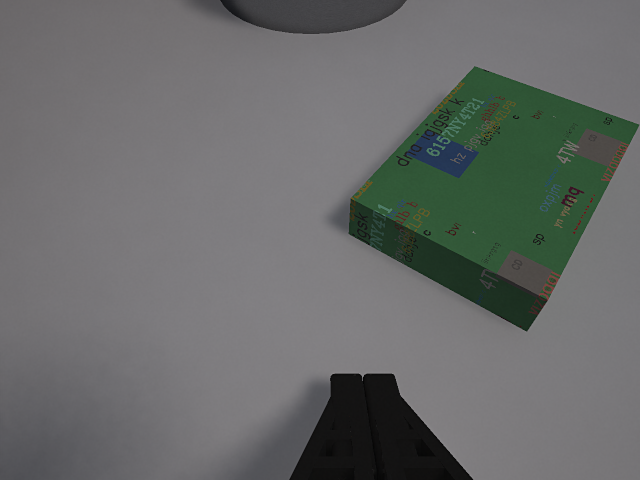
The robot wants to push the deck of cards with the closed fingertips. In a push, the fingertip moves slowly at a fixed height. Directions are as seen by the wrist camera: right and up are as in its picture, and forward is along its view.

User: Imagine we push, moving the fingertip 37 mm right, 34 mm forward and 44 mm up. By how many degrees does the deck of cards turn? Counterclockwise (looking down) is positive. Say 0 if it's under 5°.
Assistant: 0
